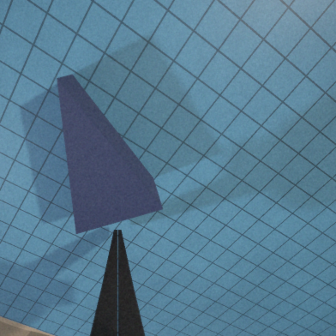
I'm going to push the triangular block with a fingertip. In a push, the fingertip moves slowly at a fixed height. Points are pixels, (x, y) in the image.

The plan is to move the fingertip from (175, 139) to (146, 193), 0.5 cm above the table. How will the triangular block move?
It slides, and turns clockwise by about 20° (seen from above).
